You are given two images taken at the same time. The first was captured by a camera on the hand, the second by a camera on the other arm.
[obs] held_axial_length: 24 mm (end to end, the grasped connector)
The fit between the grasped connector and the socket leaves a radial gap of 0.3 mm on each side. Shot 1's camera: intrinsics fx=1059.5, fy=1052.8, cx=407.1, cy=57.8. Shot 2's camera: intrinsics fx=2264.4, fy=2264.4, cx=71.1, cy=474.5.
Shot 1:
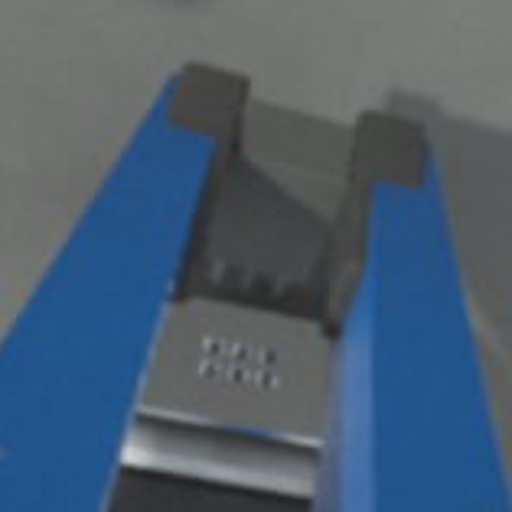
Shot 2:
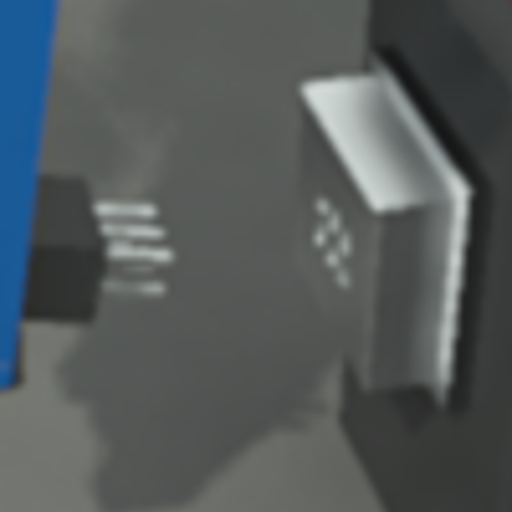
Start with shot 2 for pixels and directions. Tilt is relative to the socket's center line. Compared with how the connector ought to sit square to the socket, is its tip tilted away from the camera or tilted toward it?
Away from the camera

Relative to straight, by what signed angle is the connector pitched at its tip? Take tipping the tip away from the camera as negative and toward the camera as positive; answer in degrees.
-5°

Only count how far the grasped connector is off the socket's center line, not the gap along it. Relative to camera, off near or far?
Near

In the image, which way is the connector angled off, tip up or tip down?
Tip down

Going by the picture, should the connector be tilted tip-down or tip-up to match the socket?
tip-up
